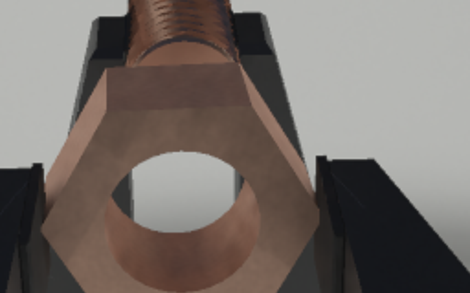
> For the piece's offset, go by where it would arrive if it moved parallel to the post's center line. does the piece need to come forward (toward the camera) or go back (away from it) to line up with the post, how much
back, 0.7 mm
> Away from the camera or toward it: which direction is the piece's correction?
Away from the camera.
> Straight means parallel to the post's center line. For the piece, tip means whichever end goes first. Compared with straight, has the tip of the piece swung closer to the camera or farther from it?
farther
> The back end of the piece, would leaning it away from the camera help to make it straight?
Yes
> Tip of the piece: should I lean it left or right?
Right.
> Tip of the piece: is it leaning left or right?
Left.
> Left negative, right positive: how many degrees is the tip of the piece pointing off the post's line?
-2°
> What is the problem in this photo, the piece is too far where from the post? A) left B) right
A
